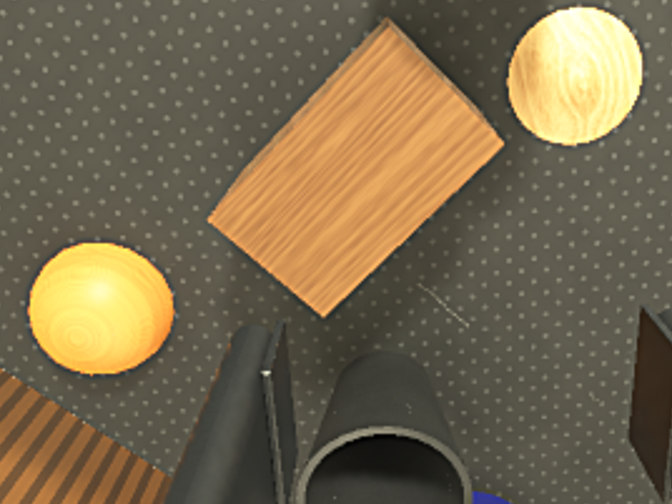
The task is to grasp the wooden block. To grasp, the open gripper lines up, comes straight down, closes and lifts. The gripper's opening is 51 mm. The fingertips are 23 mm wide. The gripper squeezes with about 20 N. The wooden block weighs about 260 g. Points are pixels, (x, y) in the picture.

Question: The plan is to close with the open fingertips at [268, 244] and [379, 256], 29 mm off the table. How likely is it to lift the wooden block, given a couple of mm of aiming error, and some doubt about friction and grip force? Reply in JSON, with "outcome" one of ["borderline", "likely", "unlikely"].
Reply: {"outcome": "unlikely"}
